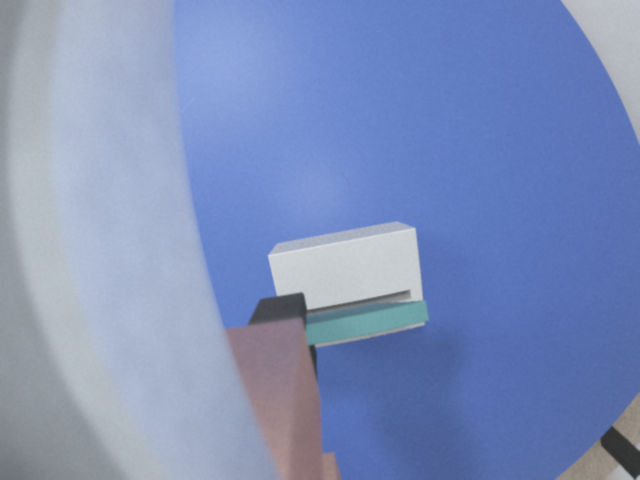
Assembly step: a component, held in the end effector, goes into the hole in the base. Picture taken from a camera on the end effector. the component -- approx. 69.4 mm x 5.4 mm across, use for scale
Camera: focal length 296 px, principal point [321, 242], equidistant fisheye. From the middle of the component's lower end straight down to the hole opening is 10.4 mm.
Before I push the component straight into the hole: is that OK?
No. Tilt the component's tail end 21.7° away from the camera, pivoting on its leading end. Shift the component 23 mm right. Then slide it straight in.
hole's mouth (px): [352, 306]
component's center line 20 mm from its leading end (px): [310, 321]
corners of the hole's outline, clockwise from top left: [291, 312], [410, 289], [411, 298], [293, 321]
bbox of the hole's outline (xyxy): [291, 289, 411, 321]
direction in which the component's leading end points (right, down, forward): [0.02, 0.21, 0.98]
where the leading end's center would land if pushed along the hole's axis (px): [312, 312]
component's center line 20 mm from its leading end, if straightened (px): [312, 336]
